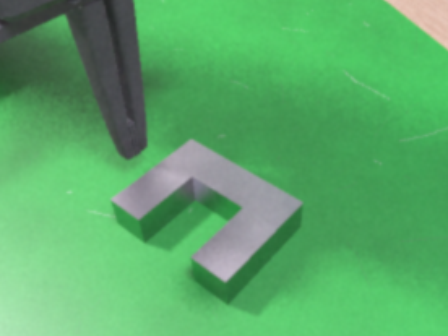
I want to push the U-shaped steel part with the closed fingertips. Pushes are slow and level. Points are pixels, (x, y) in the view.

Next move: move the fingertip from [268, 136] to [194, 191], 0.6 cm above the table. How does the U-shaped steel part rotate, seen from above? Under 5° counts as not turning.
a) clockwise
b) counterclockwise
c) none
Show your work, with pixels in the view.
In the view, it goes mostly left.
The center of mass is at [213, 208]. Projected to the push's height, it's at [213, 213].
The push's line passes above the center of mass.
Pushing left, above the center of mass, turns it counterclockwise.
Answer: b
